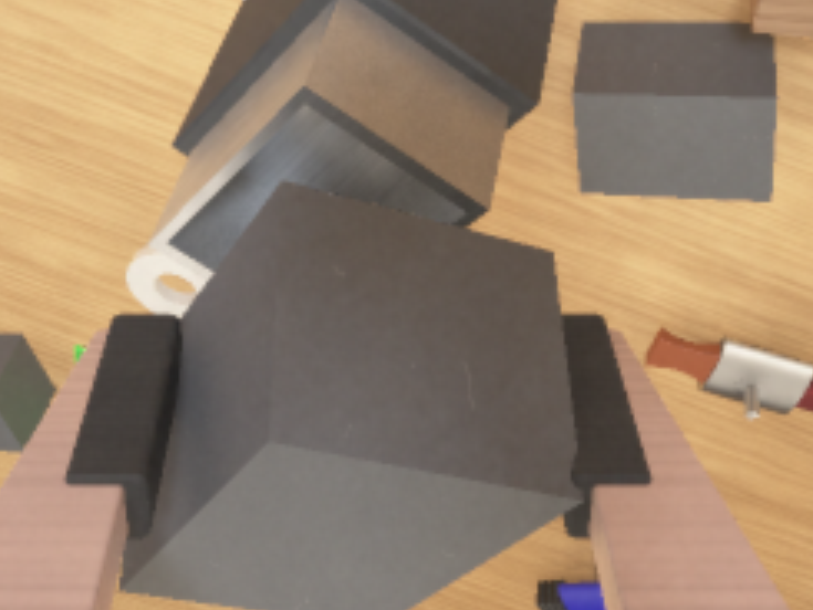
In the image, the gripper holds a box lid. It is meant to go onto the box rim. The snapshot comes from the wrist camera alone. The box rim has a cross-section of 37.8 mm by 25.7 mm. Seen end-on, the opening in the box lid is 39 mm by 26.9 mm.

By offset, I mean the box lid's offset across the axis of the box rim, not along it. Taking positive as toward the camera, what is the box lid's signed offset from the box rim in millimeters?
-2.1 mm

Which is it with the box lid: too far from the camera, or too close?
Too far from the camera, 2.1 mm.

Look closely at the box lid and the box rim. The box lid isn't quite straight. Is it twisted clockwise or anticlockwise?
anticlockwise

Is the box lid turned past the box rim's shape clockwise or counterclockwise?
counterclockwise

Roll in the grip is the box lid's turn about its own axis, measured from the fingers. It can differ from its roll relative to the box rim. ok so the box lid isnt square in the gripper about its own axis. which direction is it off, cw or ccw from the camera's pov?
cw

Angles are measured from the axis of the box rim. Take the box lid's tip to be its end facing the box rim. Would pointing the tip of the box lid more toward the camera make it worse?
Yes

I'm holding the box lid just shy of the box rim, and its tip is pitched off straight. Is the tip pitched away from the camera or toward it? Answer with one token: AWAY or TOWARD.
TOWARD

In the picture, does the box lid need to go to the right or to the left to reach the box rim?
It needs to go to the left.

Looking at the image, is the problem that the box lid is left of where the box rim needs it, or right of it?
It's right of it.

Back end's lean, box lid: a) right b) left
a
